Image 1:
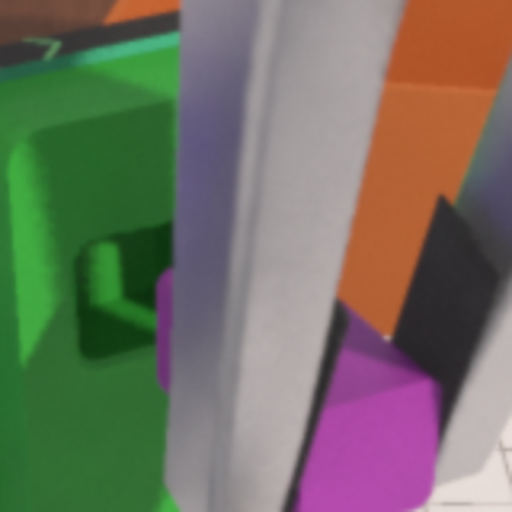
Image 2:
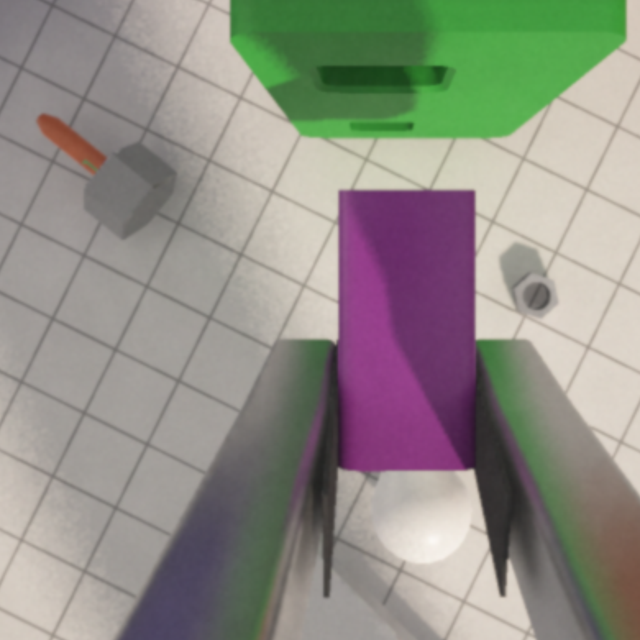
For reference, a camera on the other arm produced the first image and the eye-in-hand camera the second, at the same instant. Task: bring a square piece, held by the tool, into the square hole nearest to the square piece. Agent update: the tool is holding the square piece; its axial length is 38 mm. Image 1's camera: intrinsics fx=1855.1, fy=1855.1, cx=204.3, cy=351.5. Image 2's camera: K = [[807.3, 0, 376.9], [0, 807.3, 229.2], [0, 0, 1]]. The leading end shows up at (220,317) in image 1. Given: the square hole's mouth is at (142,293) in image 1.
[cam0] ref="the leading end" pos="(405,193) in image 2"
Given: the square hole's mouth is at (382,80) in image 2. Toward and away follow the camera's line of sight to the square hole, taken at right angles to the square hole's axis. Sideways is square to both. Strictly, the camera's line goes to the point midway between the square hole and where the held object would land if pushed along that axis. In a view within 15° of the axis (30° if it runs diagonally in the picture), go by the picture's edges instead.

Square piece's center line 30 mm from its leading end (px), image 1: (335,428)
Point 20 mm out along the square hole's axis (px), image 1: (207,359)
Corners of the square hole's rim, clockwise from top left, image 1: (77,249), (202,218), (203,334), (82,368)
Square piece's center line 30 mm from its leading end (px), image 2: (404,396)
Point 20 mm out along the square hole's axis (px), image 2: (382,210)
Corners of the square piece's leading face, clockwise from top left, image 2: (337,189), (478,189), (462,196), (342,196)
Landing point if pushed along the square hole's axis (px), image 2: (405,74)
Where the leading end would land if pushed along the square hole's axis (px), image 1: (162,261)
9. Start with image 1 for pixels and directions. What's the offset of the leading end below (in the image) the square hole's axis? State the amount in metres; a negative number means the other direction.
-0.0053
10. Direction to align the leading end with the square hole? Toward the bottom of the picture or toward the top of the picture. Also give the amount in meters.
Down, 0.0053 m
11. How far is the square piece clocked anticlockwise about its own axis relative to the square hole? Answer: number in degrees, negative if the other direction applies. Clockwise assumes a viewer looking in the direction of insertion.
-0.7
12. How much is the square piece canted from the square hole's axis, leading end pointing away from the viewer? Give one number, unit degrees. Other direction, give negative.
0.0
